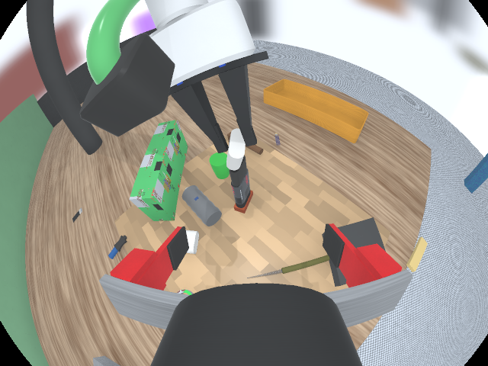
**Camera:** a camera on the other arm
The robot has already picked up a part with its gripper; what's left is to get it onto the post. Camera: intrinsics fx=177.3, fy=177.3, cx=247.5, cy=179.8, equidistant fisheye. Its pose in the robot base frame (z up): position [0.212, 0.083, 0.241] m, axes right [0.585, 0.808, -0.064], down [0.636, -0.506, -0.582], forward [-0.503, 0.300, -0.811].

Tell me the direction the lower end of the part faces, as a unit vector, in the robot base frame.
[-0.34, -0.07, -0.94]
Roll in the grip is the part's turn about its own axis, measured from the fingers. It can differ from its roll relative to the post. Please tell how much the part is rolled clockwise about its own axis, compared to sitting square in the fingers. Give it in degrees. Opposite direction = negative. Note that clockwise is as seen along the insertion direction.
7
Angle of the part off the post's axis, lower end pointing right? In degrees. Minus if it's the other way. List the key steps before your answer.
Lower end at [234, 155]
20 mm back along its center line: [237, 145]
If it were straight, that would be at [231, 140]
The difference has a component of 4.6 px right
At about 1.11 px/mm, that's 4.6 / 1.11 = 4.1 mm
Its tail end leans asin(4.1 / 20) = 12° that way, so its lower end points left
Answer: -12
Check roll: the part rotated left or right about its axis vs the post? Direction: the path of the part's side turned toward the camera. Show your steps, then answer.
Across its lower end, its midline runs from [227, 154] to [241, 156]
Matched to the post, that would run from [227, 153] to [240, 158]
So it's rolled about 19° right
Answer: Right
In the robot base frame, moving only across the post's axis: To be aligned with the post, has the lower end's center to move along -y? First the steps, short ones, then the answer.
Move right ≈ 2.0 mm, along [0.44, 0.90, 0.00]
Move to the far side ≈ 4.1 mm, along [-0.90, 0.44, 0.00]
y: 2.0 × 0.9 + 4.1 × 0.44 = 3.6 mm
Answer: No
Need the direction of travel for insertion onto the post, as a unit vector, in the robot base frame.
[0.00, 0.00, -1.00]
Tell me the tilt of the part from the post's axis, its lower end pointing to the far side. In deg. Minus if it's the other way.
16
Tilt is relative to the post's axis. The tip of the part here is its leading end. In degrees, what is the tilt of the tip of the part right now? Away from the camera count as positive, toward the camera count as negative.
+16°
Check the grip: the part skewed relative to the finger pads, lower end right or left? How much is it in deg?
29° left
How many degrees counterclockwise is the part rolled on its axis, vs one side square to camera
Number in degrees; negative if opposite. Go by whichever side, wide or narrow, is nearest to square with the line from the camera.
7
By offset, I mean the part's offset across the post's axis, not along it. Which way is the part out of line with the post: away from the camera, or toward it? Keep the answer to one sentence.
It is out of line toward the camera.
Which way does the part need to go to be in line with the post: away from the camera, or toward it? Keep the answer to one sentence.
It needs to go away from the camera.
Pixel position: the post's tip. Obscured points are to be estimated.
[237, 163]
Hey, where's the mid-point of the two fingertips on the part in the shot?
[237, 147]
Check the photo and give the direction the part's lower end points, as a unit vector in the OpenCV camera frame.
[-0.19, 0.37, 0.91]
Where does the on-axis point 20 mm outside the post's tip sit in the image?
[235, 150]
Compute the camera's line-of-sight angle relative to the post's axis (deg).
42
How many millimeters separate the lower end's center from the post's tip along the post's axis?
17.1 mm
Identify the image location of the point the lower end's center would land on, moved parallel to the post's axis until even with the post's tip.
[236, 166]
